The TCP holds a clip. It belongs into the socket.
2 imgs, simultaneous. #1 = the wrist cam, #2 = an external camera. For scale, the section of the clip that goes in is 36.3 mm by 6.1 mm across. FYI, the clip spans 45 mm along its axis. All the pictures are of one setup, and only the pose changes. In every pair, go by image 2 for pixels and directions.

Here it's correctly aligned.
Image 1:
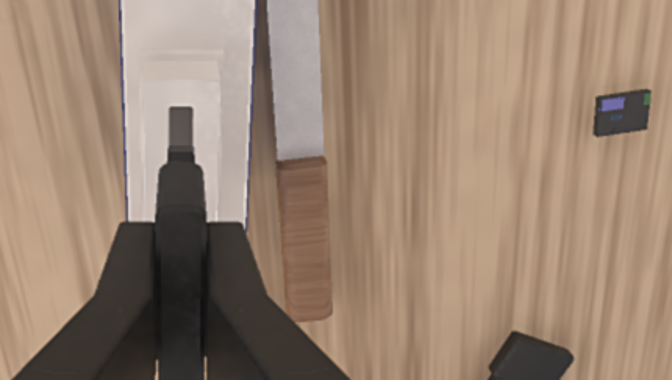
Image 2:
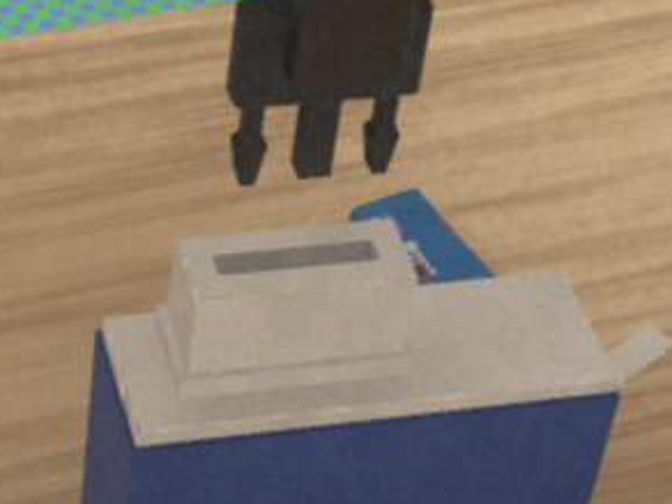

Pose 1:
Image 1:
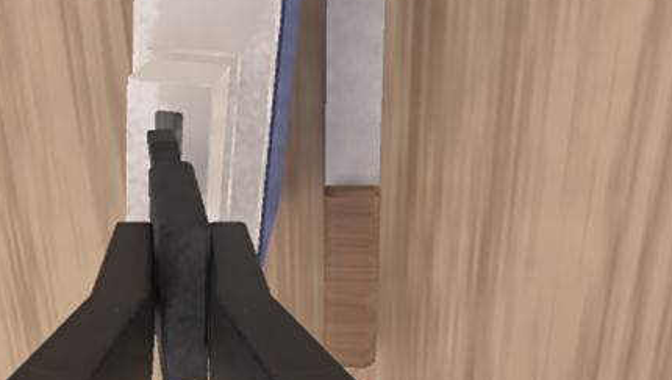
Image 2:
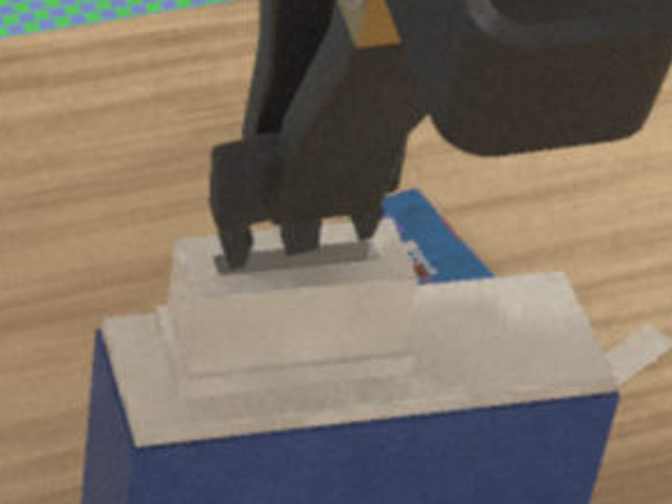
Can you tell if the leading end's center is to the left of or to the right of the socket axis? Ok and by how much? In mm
0.0 mm
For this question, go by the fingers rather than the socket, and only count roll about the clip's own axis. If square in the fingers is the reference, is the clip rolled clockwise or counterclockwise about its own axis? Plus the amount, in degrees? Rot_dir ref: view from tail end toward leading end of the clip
0°
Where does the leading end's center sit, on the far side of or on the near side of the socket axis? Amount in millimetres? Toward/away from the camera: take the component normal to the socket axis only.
Far side, 0.1 mm
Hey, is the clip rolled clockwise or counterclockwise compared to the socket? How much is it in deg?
Counterclockwise, 2°
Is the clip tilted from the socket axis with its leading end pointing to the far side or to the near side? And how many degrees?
Far side, 21°
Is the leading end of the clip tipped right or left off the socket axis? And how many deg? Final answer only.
Right, 1°
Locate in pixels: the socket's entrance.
(296, 257)
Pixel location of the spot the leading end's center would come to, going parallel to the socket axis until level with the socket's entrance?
(296, 257)
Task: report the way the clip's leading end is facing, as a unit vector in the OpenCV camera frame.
[-0.01, 0.45, 0.89]

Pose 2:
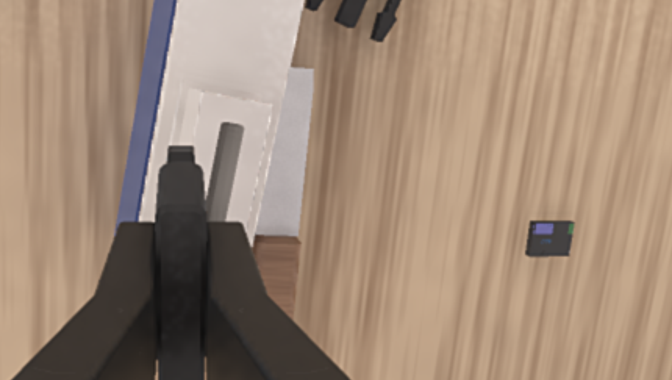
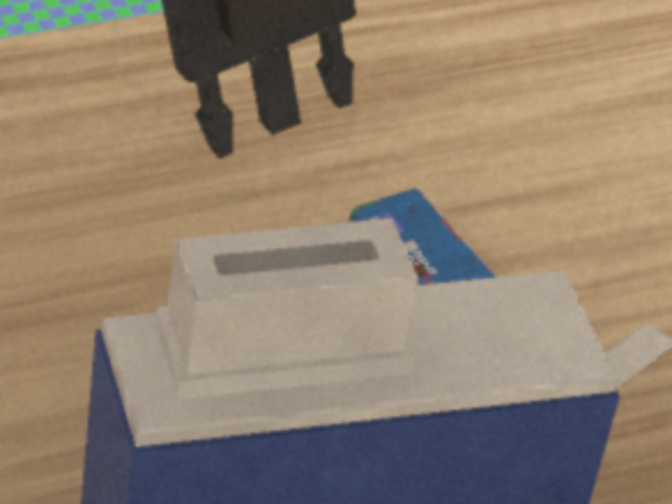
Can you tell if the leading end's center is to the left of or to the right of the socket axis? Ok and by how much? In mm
Left, 7.7 mm
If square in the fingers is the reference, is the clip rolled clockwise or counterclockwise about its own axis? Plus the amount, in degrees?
0°
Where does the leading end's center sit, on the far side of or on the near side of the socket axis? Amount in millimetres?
Far side, 12.2 mm
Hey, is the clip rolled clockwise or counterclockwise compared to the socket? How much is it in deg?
Counterclockwise, 11°
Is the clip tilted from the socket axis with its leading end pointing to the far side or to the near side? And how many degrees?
Near side, 1°
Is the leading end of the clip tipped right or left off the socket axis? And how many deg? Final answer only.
Right, 14°
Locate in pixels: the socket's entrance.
(296, 257)
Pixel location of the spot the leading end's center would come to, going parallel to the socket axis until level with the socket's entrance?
(267, 216)
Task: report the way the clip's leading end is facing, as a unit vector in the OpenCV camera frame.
[0.16, 0.75, 0.64]

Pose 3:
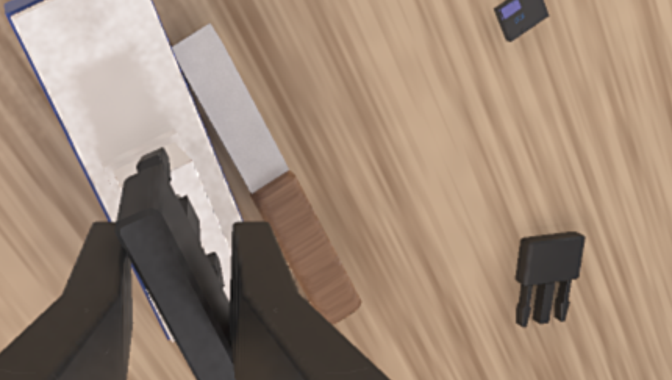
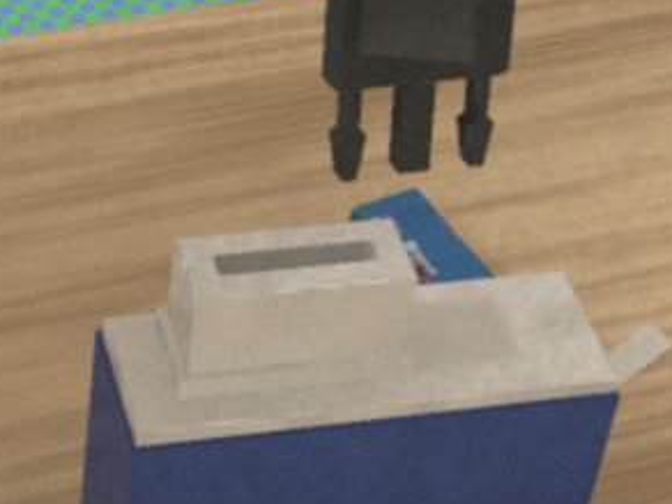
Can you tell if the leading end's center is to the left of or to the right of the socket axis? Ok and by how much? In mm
Right, 20.6 mm
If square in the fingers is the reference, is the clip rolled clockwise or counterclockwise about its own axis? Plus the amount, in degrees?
Counterclockwise, 25°
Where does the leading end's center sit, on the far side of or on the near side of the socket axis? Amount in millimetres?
Far side, 8.6 mm
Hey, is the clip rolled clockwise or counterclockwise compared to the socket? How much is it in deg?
Counterclockwise, 2°
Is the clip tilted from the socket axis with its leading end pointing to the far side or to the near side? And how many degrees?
Near side, 13°
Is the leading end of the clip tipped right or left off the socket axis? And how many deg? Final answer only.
Right, 5°
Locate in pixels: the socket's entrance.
(296, 257)
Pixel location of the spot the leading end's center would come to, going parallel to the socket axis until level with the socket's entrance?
(393, 247)
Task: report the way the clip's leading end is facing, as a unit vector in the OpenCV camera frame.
[-0.02, 0.87, 0.49]

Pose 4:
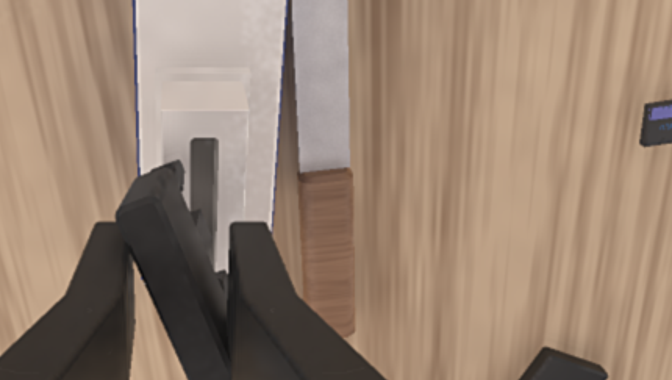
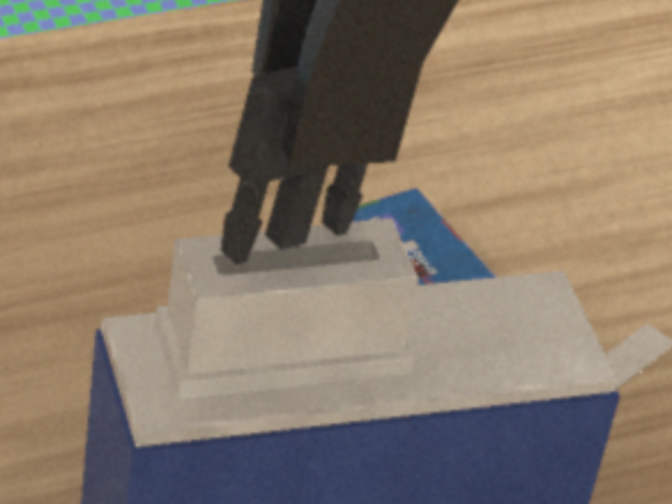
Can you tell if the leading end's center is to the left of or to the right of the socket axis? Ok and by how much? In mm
Left, 3.1 mm
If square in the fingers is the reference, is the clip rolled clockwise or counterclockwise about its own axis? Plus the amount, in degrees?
Counterclockwise, 22°
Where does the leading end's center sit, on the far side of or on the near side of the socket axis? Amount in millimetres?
Far side, 1.2 mm
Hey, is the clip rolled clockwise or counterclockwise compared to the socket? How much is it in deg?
Counterclockwise, 23°
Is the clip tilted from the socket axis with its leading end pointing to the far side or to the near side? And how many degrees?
Near side, 8°
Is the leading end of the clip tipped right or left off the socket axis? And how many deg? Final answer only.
Left, 6°
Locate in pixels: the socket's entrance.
(296, 257)
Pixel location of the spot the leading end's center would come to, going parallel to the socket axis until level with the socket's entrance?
(283, 251)
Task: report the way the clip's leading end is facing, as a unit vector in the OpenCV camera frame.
[-0.21, 0.80, 0.57]

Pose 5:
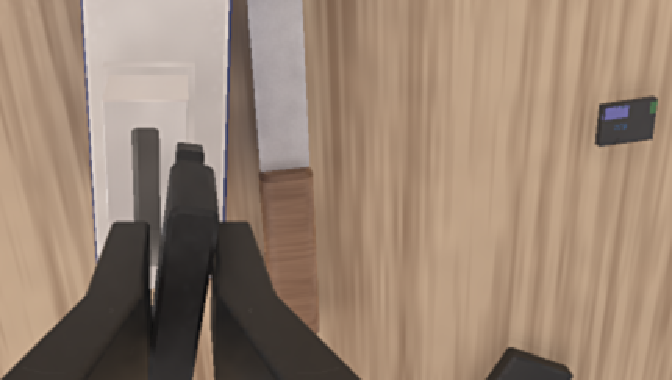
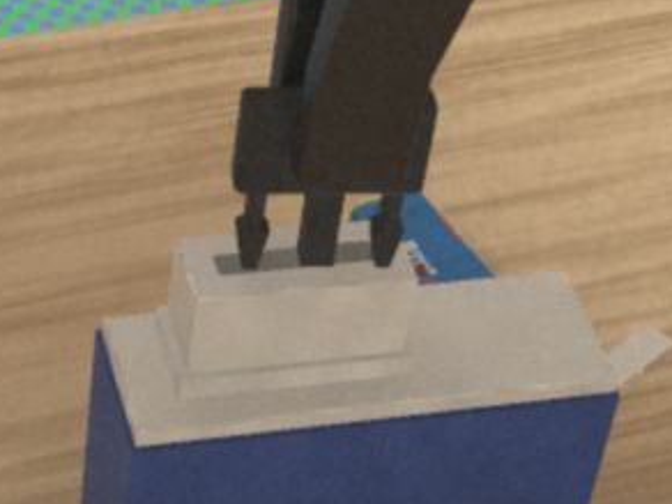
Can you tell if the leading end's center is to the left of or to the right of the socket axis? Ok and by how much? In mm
Right, 3.9 mm
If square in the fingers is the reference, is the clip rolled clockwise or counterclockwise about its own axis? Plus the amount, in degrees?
Clockwise, 7°
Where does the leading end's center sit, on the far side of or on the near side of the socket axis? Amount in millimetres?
Near side, 7.3 mm
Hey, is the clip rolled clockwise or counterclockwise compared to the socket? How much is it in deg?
Clockwise, 7°
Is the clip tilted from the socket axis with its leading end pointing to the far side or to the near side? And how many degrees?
0°
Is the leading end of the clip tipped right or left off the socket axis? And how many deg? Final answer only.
0°
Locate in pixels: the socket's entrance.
(296, 257)
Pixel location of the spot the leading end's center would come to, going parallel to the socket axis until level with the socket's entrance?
(310, 282)
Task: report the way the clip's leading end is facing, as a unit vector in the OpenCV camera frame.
[-0.08, 0.73, 0.67]
